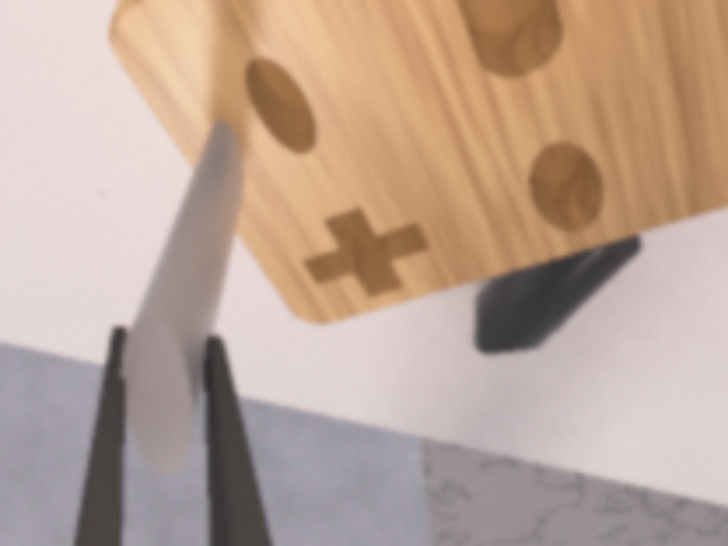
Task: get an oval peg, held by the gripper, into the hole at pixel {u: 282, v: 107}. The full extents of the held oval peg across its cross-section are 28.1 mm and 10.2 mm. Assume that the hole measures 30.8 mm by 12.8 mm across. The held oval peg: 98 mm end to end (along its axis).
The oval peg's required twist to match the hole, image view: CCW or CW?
CCW

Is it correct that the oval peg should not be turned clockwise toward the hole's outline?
Yes

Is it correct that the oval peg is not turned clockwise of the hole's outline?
No

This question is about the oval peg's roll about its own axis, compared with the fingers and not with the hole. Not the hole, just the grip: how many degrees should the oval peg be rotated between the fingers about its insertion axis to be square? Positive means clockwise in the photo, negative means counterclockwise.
14°

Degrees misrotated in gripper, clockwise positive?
-14°

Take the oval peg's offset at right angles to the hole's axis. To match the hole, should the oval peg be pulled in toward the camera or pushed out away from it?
Pulled in

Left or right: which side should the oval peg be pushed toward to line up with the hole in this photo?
right

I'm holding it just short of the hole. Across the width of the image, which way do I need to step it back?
To the right.

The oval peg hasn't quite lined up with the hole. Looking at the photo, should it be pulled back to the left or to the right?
It should be pulled back to the right.

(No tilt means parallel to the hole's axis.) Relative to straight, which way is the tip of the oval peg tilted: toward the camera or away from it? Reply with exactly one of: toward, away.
away

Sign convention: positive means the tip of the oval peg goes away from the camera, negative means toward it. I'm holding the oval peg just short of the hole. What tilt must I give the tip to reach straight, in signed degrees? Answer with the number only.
-18

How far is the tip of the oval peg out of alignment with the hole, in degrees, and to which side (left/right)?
3 degrees, right

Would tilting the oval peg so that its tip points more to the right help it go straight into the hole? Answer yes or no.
no

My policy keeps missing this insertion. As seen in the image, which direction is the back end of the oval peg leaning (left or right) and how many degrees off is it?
Left, 3 degrees
